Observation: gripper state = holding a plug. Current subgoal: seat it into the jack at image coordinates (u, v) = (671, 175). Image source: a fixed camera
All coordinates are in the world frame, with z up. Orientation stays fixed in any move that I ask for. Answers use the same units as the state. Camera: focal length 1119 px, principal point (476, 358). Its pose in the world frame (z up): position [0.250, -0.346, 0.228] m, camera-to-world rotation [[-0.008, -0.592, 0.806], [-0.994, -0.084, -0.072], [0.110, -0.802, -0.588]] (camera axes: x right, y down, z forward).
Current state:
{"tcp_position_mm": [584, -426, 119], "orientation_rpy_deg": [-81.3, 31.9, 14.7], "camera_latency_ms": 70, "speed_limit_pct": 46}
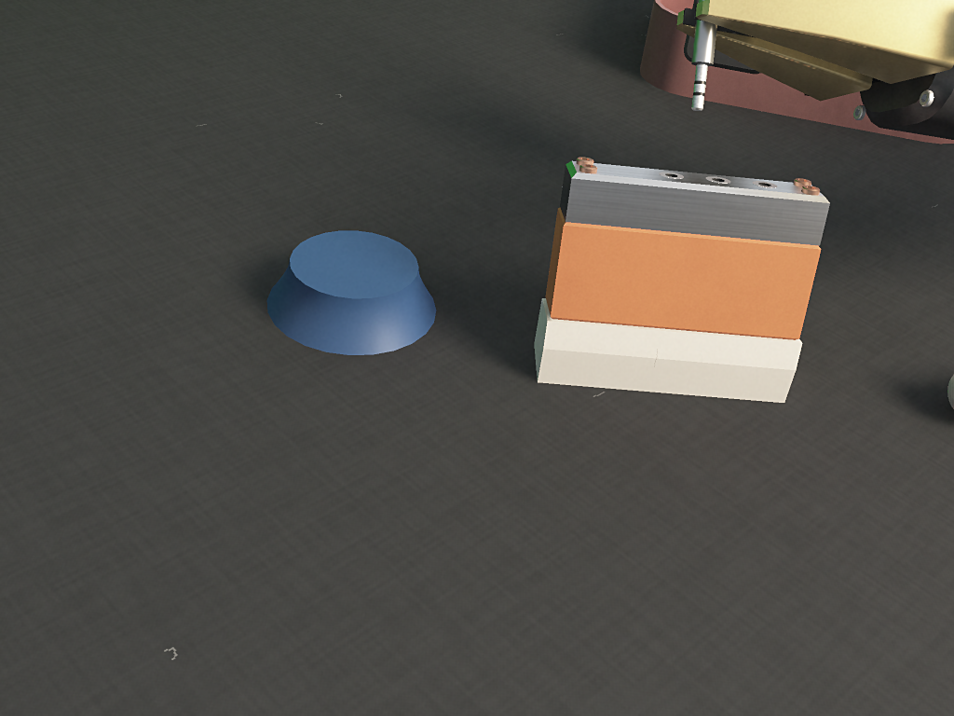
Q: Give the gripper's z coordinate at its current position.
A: 119
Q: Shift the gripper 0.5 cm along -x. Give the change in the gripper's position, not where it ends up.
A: [-5, 0, 0]
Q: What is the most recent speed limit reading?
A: 46%
